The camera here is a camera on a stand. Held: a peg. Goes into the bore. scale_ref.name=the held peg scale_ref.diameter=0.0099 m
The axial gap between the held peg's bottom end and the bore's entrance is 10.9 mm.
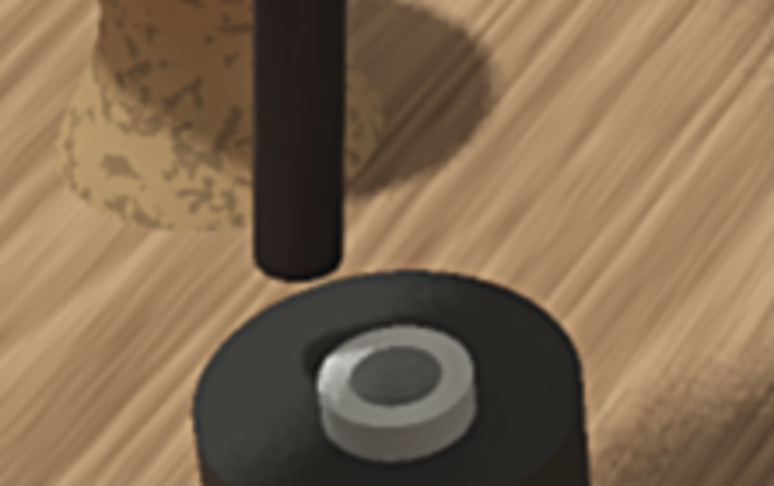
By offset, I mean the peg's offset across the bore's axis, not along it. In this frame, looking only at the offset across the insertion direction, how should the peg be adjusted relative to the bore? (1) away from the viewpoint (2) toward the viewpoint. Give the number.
2
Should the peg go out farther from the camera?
No
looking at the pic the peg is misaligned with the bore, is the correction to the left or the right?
to the right
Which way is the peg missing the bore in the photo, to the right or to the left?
It's missing it to the left.
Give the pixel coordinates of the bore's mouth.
(395, 376)
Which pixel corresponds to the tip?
(298, 255)
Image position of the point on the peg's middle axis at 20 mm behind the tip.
(299, 106)
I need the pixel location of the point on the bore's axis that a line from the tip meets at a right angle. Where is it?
(387, 298)
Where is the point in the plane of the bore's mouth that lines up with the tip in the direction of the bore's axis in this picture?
(307, 333)
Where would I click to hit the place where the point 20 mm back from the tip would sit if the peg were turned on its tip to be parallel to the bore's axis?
(281, 108)
